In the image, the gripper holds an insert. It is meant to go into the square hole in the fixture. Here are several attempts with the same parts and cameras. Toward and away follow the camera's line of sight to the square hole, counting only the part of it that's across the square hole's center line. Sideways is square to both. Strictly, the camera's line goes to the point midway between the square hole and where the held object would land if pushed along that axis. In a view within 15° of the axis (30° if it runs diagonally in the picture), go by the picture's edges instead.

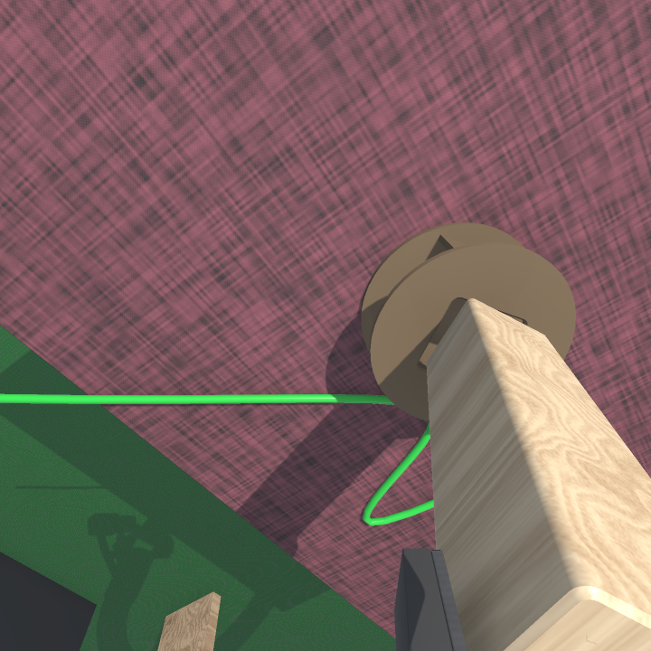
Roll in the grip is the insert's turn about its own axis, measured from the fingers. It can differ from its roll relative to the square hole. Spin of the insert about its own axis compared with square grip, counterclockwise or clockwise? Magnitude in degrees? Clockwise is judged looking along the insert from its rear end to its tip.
clockwise, 25°

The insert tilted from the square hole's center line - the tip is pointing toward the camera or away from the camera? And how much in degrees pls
away, 15°

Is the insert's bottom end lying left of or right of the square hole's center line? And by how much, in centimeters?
right, 0.32 cm

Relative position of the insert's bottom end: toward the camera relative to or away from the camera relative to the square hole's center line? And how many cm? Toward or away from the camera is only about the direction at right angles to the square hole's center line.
toward, 0.24 cm
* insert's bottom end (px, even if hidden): (483, 351)
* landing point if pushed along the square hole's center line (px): (474, 338)

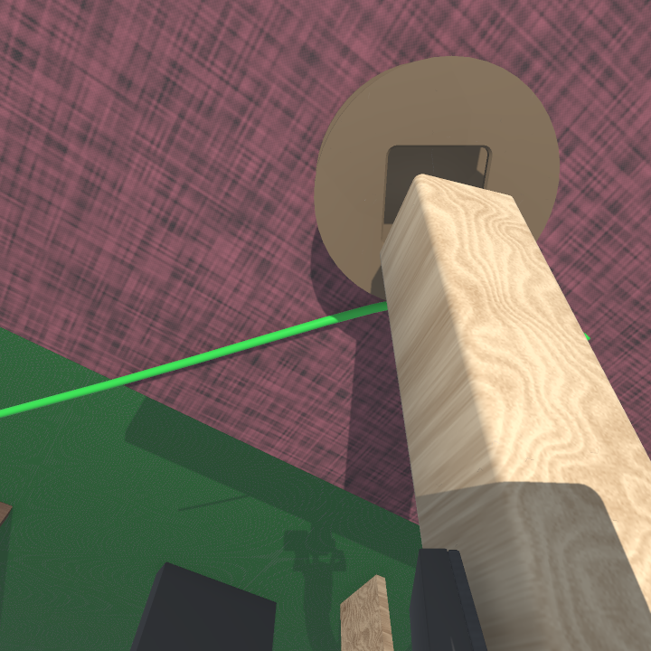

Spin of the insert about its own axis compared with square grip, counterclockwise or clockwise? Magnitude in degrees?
clockwise, 15°

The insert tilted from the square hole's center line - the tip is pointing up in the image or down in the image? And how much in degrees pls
up, 20°

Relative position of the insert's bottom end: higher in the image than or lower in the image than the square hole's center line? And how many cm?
lower, 0.69 cm
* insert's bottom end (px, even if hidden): (442, 227)
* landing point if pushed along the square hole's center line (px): (433, 215)

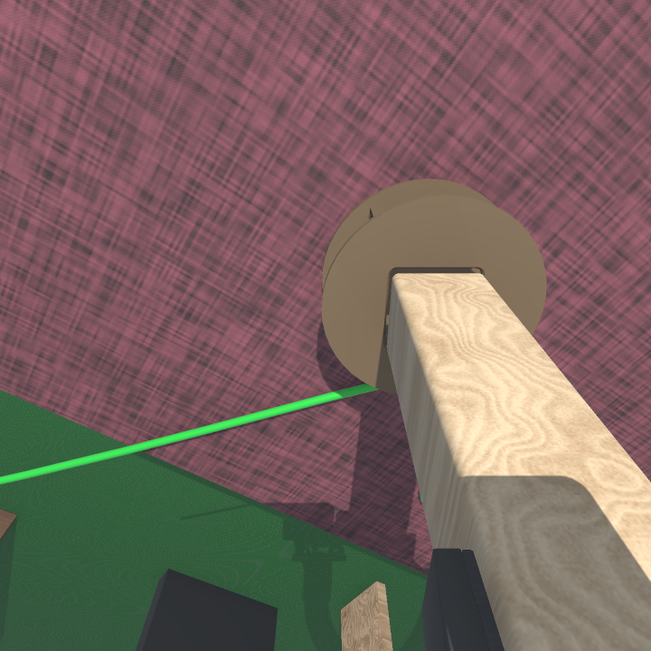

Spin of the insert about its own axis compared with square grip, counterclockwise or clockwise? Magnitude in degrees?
0°

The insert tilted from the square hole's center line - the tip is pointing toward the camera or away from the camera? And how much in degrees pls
0°

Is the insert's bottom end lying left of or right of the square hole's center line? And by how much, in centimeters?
0.00 cm

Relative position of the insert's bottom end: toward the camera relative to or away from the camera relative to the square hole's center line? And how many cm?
0.00 cm
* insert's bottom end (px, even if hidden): (432, 313)
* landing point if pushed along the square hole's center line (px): (431, 310)

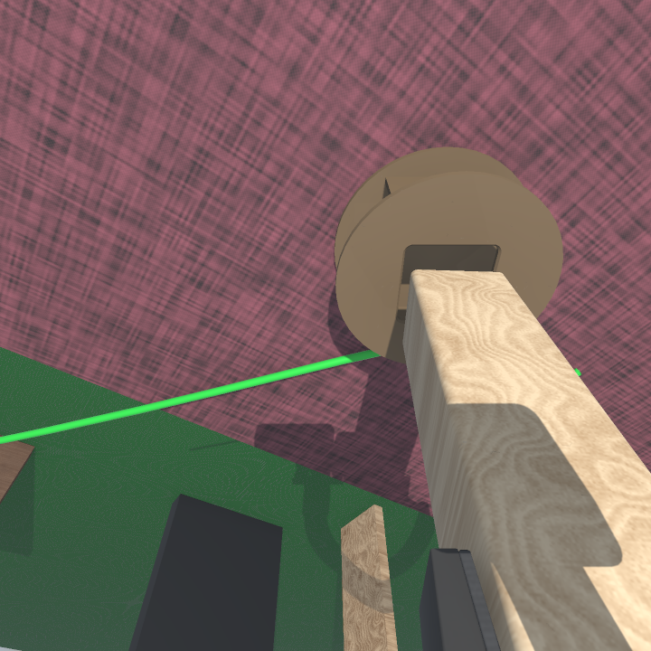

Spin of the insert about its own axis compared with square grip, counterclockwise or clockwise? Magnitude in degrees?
clockwise, 1°

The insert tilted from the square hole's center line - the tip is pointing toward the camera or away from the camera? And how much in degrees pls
away, 9°

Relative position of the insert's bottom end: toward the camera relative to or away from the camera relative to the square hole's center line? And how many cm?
away, 0.68 cm
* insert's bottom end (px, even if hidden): (450, 310)
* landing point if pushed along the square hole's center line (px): (445, 299)

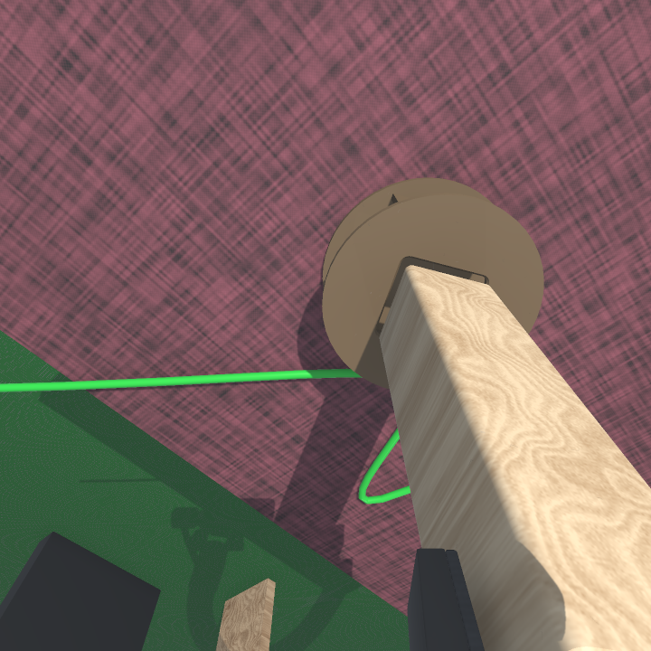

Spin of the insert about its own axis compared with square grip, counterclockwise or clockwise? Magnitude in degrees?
clockwise, 15°

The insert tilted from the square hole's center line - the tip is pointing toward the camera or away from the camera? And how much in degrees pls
0°

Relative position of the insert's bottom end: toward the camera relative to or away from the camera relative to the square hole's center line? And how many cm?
away, 0.01 cm
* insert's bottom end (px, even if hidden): (432, 313)
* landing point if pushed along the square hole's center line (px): (430, 307)

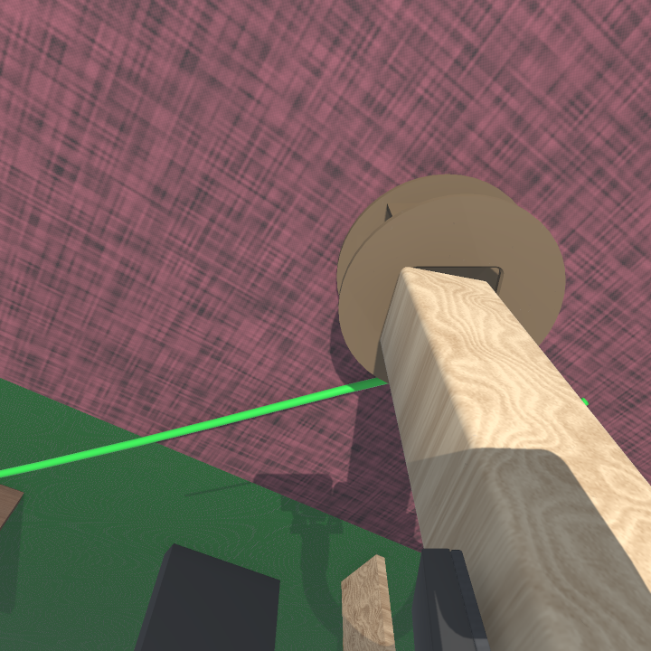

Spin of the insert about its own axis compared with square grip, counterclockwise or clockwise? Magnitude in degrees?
clockwise, 11°

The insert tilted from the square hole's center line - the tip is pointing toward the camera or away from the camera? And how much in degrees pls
away, 3°

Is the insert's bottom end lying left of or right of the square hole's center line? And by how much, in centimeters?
left, 0.76 cm
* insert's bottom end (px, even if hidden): (432, 313)
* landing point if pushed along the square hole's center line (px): (431, 310)

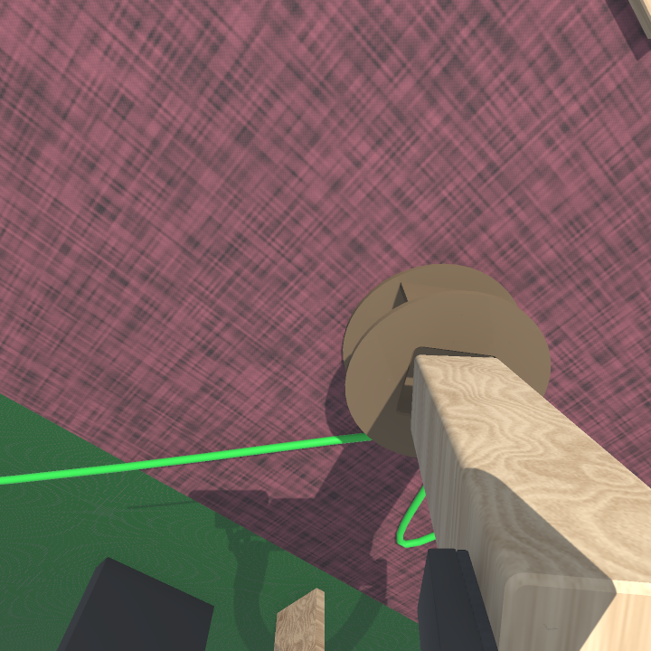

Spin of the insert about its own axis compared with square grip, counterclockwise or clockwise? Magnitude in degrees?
clockwise, 1°

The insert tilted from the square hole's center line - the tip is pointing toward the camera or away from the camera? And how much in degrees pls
away, 20°

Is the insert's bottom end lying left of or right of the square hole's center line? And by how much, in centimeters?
right, 0.22 cm

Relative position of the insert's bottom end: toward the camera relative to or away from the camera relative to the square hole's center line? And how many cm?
toward, 0.04 cm
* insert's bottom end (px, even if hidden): (454, 396)
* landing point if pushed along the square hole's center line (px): (449, 384)

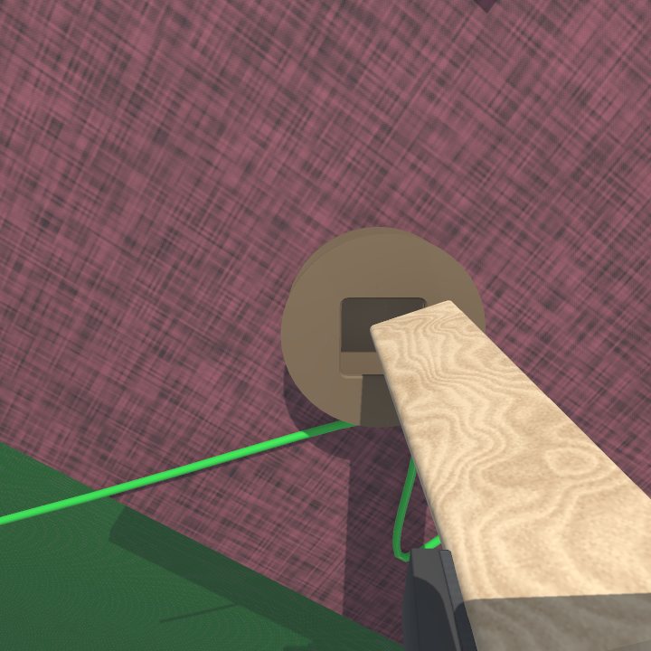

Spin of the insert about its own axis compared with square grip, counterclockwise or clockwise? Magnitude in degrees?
counterclockwise, 19°

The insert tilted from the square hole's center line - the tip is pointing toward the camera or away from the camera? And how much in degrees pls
toward, 3°

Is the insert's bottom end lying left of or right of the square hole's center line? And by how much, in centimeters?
right, 1.46 cm

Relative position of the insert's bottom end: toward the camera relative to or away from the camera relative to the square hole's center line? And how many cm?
away, 0.80 cm
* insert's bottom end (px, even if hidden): (420, 349)
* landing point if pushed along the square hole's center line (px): (415, 340)
